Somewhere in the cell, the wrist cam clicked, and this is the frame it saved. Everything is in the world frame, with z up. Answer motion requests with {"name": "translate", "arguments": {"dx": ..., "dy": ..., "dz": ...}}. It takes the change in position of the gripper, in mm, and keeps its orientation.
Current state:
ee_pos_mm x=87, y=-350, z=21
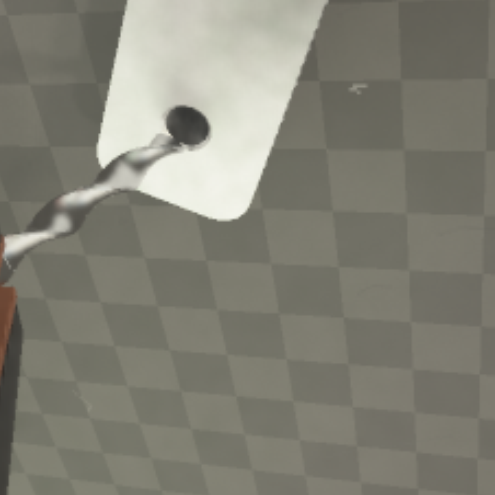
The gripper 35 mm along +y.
{"name": "translate", "arguments": {"dx": 0, "dy": 35, "dz": 0}}
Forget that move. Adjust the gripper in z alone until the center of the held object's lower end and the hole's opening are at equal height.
{"name": "translate", "arguments": {"dx": 0, "dy": 0, "dz": -3}}
